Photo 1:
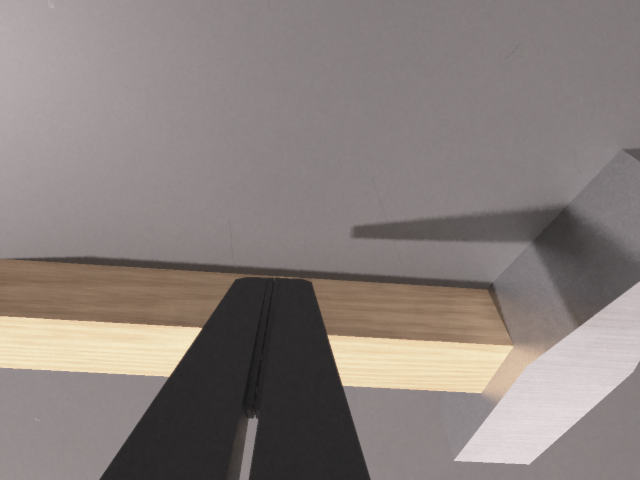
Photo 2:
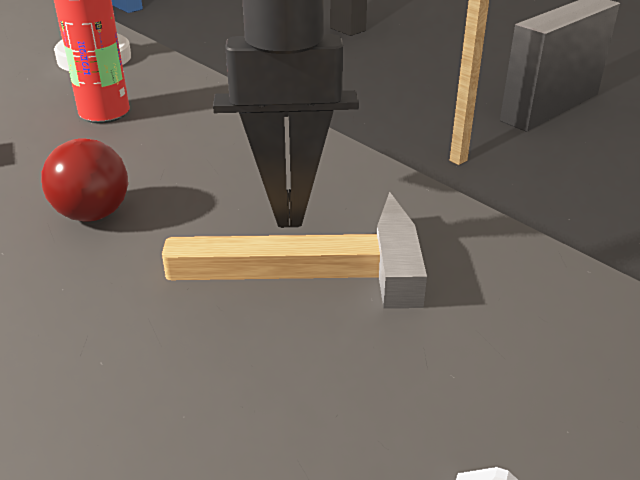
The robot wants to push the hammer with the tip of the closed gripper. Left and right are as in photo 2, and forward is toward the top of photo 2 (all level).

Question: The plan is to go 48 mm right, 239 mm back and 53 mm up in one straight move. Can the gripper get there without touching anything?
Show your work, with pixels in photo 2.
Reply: Path of the gripper's tip: [289, 226] to [371, 421]
Height above the table: 19 mm to 71 mm
Nothing is in the way.
Answer: Yes
